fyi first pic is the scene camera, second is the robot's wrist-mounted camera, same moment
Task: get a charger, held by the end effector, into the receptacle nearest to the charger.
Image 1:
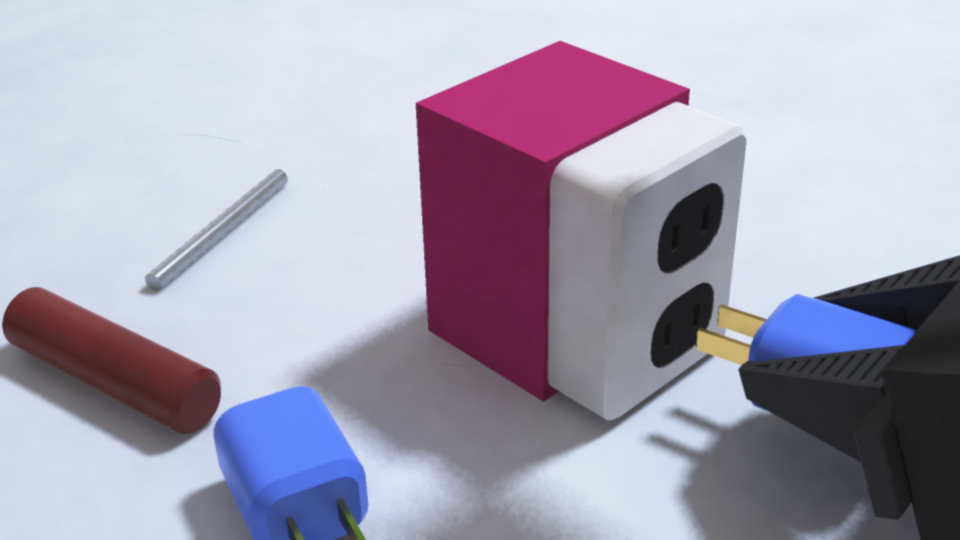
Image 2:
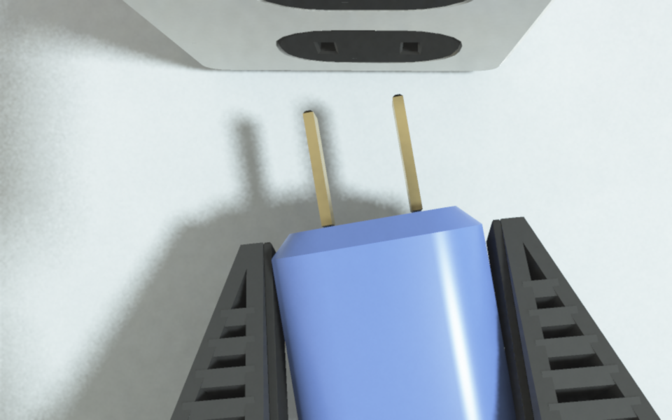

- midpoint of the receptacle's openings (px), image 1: (682, 325)
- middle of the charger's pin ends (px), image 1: (708, 326)
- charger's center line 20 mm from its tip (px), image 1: (778, 350)
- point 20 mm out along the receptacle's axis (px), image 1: (742, 356)
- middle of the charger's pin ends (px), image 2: (353, 105)
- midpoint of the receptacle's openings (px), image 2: (368, 48)
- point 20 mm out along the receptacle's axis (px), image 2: (366, 180)
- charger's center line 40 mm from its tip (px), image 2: (400, 382)
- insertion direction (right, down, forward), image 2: [0.02, -1.00, 0.00]
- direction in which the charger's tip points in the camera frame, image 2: [-0.17, -0.99, 0.04]
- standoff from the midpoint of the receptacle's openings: 9.5 mm
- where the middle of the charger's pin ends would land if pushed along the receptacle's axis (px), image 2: (354, 39)
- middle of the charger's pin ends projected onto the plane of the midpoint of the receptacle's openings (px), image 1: (679, 311)

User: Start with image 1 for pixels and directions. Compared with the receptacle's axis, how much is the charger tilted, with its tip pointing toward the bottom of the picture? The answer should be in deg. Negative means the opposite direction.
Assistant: 8

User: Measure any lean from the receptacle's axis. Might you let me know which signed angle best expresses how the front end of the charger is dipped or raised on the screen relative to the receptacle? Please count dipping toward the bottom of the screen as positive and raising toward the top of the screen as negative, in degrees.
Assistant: +8°

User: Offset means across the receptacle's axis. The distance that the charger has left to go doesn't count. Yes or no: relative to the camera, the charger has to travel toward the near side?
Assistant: No

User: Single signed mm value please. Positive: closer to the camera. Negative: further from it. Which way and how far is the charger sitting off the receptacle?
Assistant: 5.1

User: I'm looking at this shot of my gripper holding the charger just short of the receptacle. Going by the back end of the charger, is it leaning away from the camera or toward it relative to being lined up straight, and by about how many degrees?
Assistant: Away from the camera, 7°

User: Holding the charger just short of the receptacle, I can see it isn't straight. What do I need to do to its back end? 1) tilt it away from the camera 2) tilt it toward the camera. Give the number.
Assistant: 2
